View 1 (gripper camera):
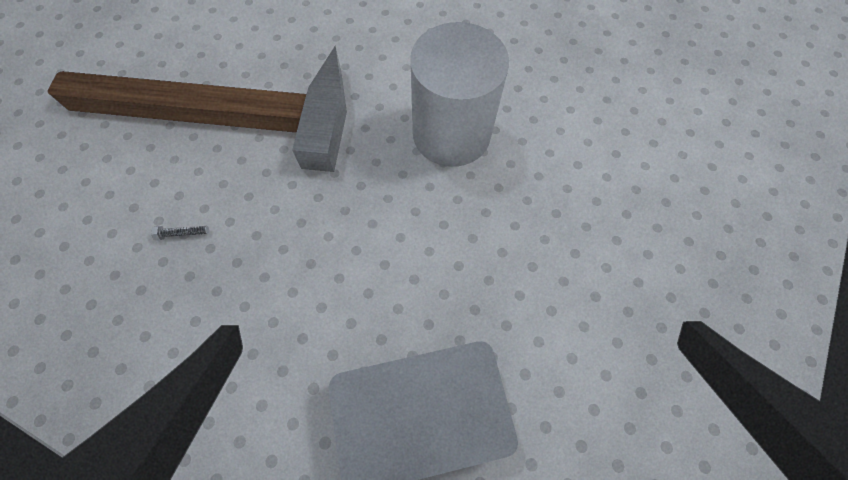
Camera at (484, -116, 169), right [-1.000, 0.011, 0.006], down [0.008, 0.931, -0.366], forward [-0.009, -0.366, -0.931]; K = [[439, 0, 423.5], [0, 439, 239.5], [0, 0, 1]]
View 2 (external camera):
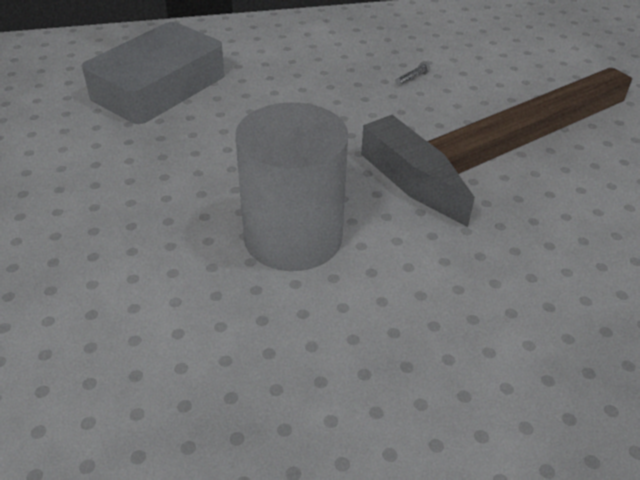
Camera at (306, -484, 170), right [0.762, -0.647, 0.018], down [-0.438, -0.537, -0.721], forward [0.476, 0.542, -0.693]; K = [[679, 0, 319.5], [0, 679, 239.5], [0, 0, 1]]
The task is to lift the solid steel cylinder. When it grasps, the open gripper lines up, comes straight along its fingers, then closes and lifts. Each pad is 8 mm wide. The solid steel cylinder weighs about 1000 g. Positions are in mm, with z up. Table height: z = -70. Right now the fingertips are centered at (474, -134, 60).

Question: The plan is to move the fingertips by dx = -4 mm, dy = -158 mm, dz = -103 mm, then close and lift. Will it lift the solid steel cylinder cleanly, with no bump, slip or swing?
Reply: Yes
